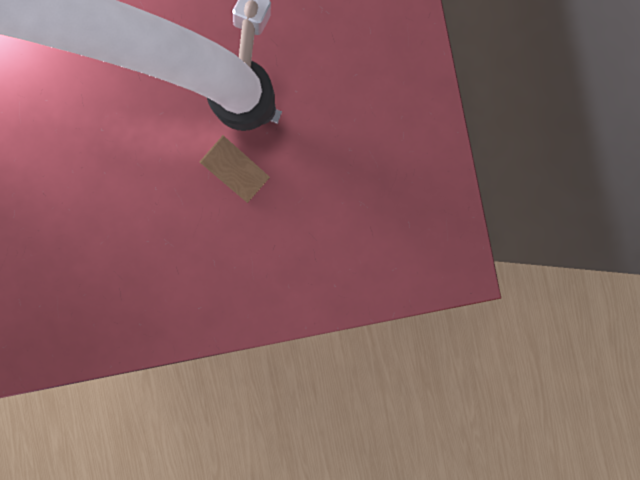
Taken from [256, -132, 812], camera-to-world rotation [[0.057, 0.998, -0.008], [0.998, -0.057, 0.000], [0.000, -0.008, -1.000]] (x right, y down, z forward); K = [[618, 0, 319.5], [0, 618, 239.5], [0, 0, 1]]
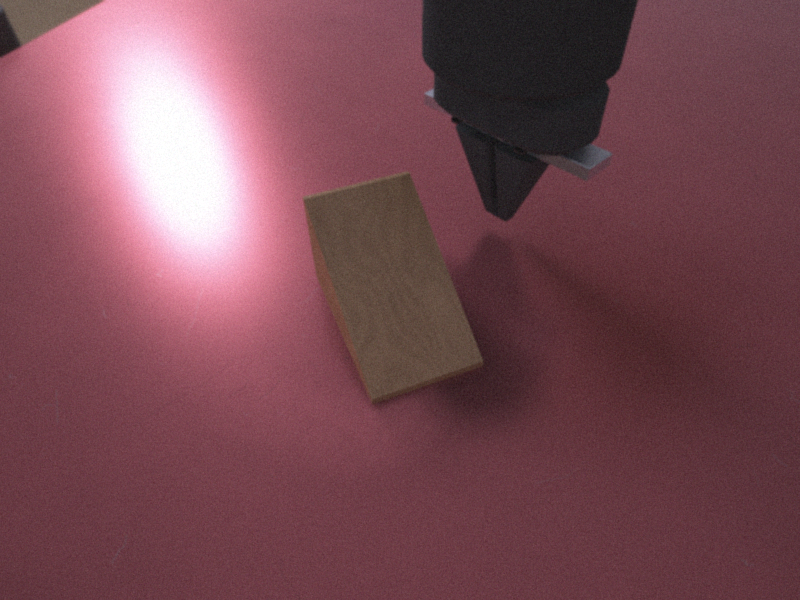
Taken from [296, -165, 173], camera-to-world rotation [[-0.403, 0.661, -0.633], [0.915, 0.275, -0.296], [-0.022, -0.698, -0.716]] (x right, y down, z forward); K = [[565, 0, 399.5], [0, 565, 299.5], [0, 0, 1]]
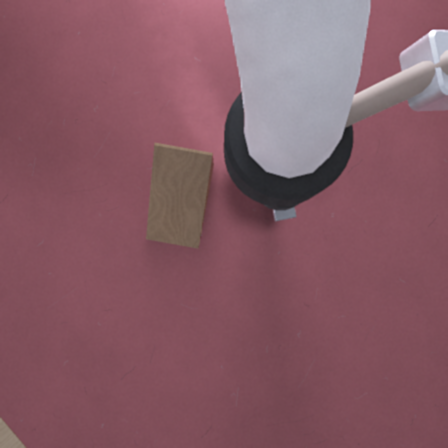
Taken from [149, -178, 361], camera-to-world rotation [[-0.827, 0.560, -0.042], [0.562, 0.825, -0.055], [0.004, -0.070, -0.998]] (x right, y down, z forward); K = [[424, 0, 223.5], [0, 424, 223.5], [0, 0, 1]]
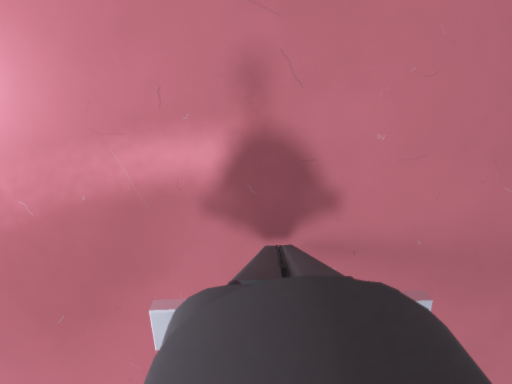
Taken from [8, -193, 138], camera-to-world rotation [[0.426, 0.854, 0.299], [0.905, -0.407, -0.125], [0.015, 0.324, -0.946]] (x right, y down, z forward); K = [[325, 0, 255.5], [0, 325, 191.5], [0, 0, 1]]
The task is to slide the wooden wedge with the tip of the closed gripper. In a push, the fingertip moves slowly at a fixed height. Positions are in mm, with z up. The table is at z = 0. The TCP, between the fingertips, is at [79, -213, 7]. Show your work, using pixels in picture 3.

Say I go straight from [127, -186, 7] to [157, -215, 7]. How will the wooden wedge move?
Center of mass: [181, 186]
Path: [239, 231] to [188, 222]
Looking along the push, its line passes 27 mm left of the center of mass.
Pushing on the left turns it clockwise.
Answer: It slides, and turns clockwise by about 20° (seen from above).
